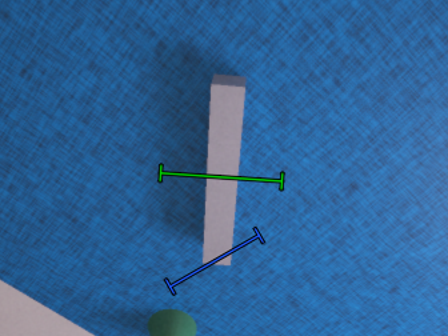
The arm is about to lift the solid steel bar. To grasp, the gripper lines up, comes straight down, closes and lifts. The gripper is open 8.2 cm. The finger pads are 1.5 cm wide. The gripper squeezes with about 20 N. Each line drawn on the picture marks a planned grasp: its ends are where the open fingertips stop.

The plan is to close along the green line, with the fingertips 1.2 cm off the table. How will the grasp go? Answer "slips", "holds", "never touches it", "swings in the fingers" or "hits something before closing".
holds
